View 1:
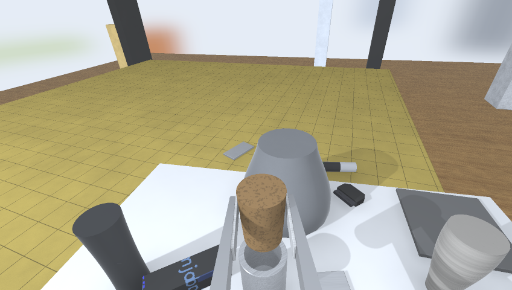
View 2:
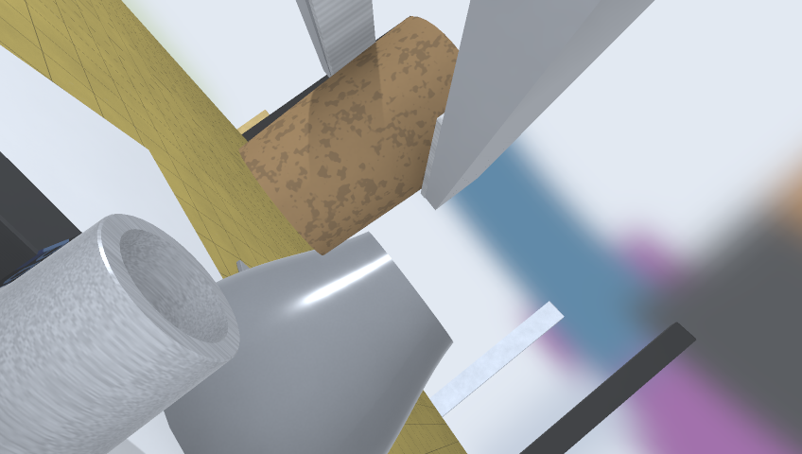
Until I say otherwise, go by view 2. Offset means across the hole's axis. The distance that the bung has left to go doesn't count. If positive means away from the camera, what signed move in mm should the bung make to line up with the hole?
+5 mm

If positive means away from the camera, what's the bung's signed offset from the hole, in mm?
-5 mm
